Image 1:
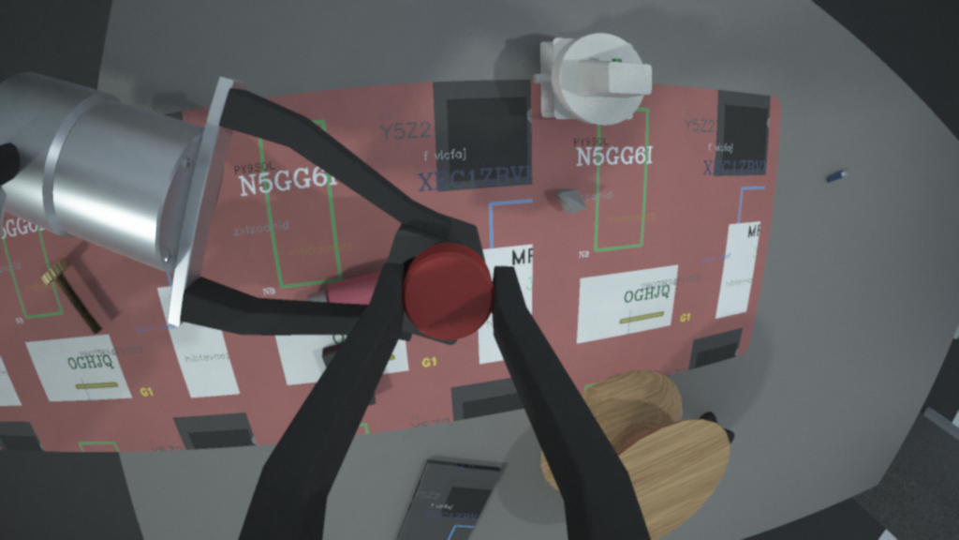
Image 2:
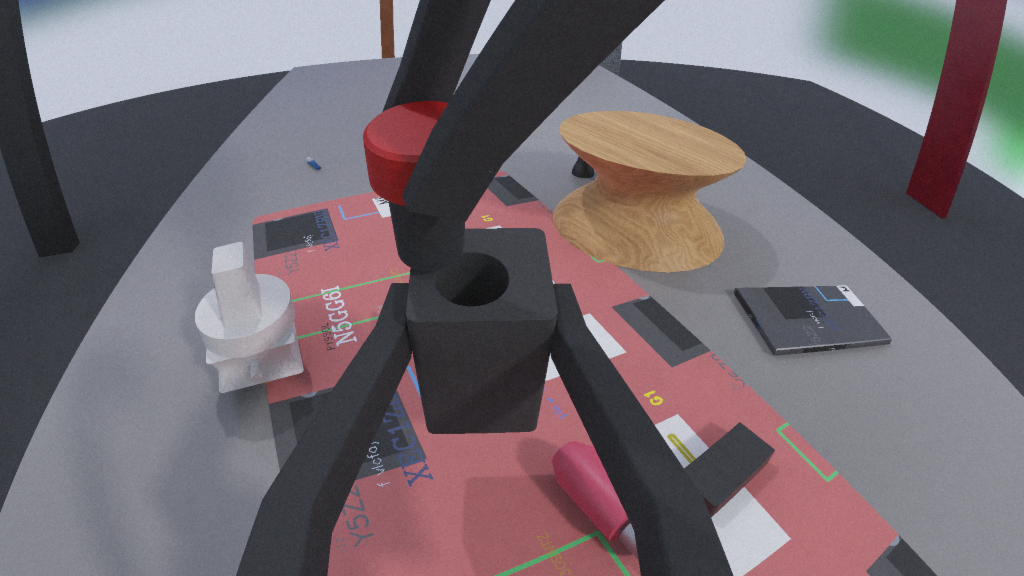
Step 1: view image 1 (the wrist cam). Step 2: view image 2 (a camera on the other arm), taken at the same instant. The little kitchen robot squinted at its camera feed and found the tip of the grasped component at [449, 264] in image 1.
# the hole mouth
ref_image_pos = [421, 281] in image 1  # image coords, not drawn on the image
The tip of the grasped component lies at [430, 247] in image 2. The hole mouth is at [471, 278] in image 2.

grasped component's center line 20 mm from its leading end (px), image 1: [448, 282]
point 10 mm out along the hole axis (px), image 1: [419, 290]
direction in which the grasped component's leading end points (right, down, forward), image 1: [-0.05, -0.27, 0.96]
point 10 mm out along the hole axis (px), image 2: [471, 248]
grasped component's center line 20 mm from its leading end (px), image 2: [425, 182]
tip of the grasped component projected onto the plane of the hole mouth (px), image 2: [431, 259]
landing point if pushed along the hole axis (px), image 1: [449, 260]
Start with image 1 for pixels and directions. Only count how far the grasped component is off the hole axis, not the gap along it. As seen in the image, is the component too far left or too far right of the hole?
Too far right
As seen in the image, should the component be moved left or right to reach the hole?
Left
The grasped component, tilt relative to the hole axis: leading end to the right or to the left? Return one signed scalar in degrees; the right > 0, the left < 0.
0
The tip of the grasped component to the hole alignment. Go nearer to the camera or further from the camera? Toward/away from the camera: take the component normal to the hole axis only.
further
